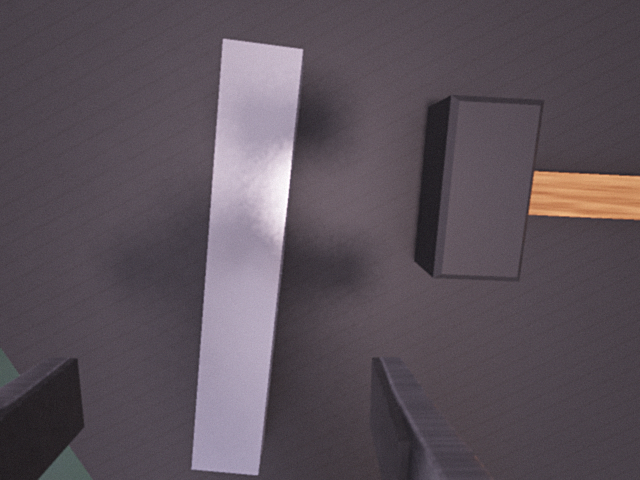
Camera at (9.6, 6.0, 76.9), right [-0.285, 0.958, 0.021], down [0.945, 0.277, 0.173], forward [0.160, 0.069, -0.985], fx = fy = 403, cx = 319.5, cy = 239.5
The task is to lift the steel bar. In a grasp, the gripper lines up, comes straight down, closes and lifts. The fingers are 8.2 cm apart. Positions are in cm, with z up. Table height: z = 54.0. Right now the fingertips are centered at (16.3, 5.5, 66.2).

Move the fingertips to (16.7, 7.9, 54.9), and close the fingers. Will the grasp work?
No.

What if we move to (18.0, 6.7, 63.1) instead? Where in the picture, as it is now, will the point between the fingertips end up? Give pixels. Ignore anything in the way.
(265, 393)

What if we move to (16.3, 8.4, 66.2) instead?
(324, 417)

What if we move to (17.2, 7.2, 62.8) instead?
(284, 374)

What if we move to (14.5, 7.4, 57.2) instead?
(310, 270)

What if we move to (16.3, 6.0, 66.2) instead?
(243, 396)

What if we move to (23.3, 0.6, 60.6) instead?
(106, 434)
